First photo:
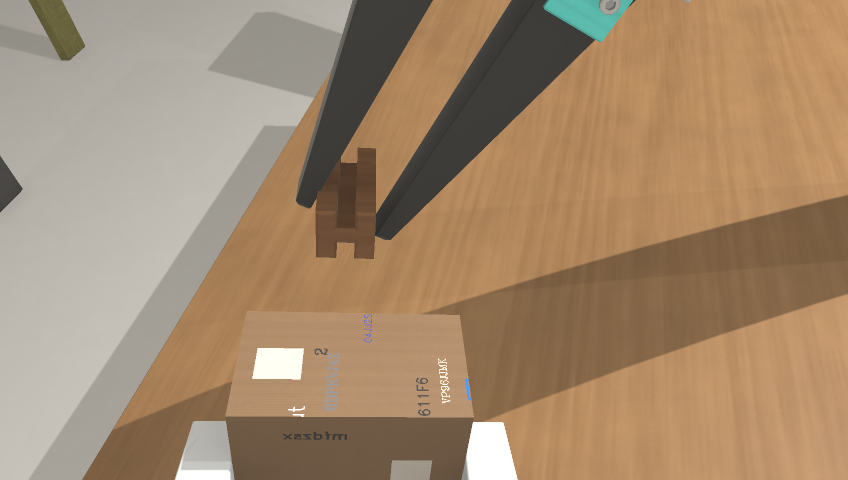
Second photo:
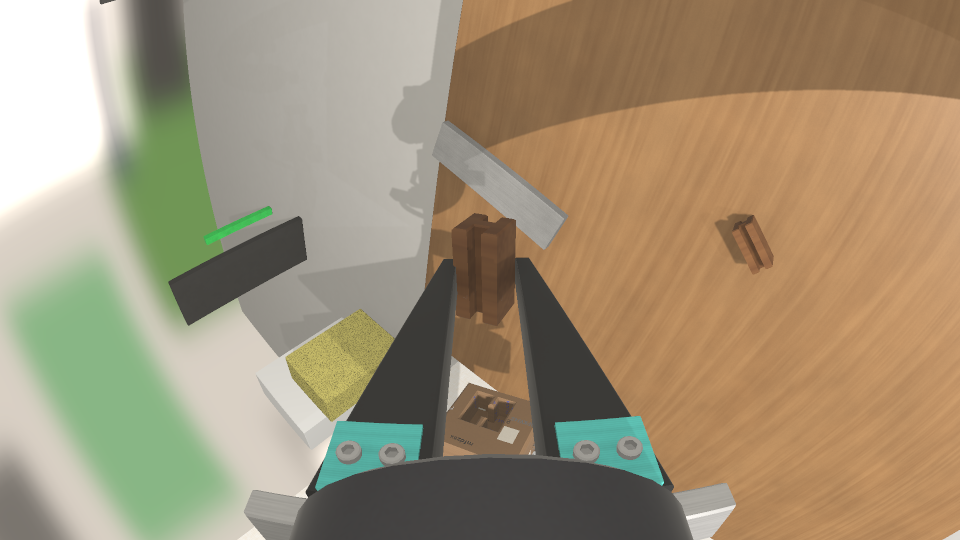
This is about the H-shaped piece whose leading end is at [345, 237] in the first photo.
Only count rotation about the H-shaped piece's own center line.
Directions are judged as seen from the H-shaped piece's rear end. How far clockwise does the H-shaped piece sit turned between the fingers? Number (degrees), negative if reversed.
25
